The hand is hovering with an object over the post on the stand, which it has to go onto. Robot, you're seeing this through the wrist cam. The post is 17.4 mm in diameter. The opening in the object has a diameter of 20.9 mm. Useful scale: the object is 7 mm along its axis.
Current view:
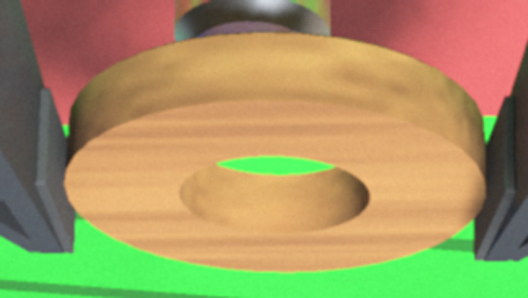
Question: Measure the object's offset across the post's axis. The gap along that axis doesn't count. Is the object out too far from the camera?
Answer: Yes
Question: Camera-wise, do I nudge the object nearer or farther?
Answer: nearer
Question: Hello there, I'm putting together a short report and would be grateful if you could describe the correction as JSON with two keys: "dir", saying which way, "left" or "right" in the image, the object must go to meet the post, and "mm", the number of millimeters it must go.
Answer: {"dir": "left", "mm": 2.9}
